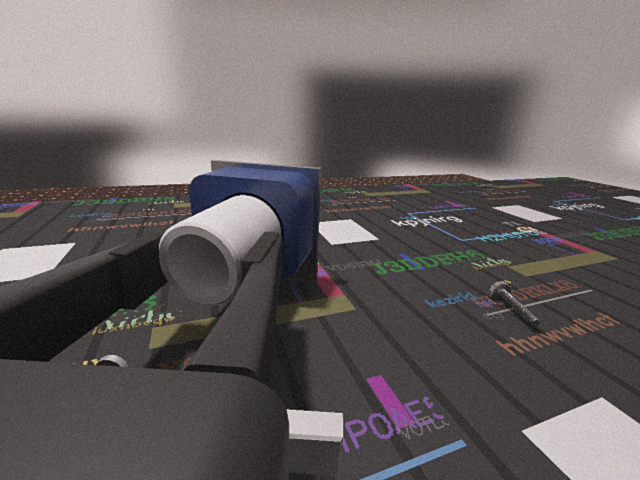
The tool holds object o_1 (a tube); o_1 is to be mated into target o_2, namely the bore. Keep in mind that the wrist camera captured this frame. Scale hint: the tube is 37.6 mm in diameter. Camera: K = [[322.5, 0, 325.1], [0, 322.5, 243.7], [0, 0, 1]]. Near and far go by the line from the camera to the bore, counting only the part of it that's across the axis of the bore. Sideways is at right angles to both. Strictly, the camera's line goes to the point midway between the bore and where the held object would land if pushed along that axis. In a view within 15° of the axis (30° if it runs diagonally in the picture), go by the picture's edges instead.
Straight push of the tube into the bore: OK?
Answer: Yes. It's lined up and straight, so guide it straight in.
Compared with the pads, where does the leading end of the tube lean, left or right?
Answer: right
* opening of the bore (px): (248, 229)
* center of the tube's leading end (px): (248, 230)
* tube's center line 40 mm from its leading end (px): (206, 260)
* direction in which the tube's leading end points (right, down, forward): [0.23, -0.36, 0.90]
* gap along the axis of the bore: 0.2 mm
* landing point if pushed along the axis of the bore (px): (248, 230)
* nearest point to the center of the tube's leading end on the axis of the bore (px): (248, 229)
